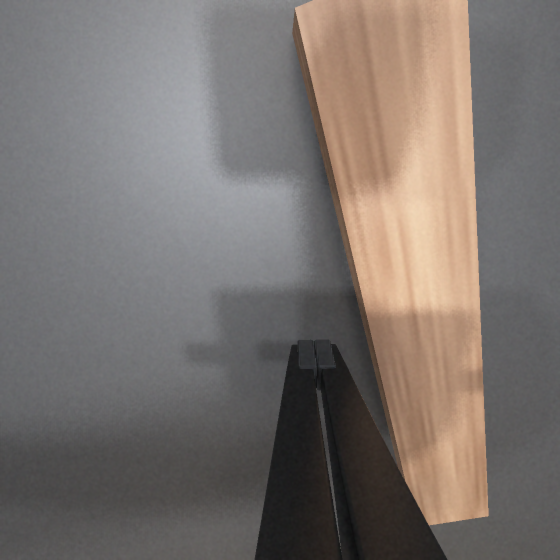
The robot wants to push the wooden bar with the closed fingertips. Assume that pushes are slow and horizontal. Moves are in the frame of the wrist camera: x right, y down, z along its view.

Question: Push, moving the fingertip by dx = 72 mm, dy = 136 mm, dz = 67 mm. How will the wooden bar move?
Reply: It slides along with almost no turn.
